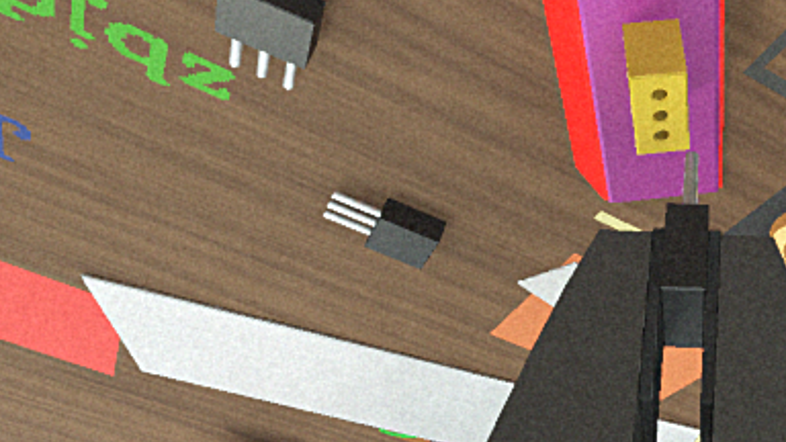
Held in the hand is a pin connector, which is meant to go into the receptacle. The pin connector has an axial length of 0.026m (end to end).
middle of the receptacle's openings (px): (661, 116)
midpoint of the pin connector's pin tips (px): (692, 177)
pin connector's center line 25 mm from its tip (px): (683, 316)
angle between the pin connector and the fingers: 0 degrees
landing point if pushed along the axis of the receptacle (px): (678, 90)
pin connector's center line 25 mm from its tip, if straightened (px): (714, 318)
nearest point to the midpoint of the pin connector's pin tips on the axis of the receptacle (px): (673, 202)
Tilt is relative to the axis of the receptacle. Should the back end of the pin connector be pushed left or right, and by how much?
Right, 10°
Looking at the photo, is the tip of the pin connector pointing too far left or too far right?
It's pointing too far right.
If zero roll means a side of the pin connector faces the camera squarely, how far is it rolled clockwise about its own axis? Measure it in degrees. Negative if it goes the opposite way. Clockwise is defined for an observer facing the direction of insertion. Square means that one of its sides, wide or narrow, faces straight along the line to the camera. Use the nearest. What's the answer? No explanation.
-2
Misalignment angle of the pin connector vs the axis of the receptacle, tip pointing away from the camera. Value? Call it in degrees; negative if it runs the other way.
2
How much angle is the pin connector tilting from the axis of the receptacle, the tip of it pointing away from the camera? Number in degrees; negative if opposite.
2
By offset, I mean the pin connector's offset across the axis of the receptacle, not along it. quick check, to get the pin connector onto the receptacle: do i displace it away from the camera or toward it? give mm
away from the camera, 6 mm
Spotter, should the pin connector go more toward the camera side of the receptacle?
No
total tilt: 10 degrees
